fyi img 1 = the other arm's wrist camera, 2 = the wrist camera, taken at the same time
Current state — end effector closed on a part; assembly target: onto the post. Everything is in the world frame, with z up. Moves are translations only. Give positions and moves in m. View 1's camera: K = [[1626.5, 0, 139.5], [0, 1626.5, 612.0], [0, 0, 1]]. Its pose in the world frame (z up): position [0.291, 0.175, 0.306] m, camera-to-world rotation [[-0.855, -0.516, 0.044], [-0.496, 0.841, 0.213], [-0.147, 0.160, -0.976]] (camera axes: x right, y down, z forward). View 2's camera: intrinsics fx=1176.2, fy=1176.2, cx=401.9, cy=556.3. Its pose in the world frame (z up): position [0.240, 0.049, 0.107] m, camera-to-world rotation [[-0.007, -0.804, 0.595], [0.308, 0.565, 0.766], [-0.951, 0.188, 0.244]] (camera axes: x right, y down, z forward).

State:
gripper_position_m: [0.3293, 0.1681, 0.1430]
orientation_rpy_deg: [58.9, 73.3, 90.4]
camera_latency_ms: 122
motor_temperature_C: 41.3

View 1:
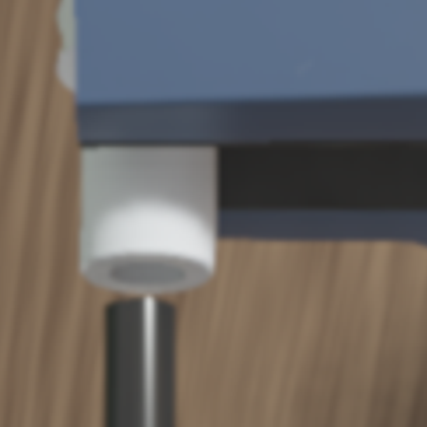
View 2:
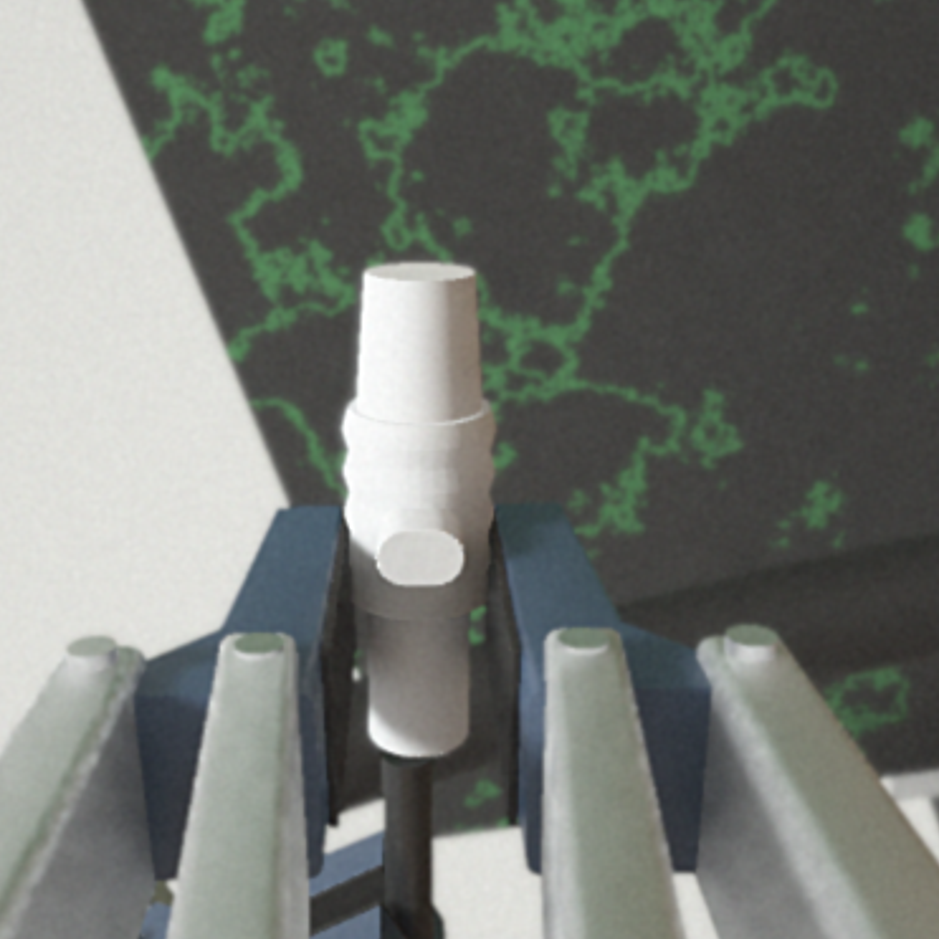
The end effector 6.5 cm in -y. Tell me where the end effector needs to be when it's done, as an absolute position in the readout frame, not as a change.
[0.3293, 0.1031, 0.1430]

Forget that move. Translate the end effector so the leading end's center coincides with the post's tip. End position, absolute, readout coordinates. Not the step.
[0.3280, 0.1711, 0.1455]

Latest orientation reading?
[58.9, 73.3, 90.4]
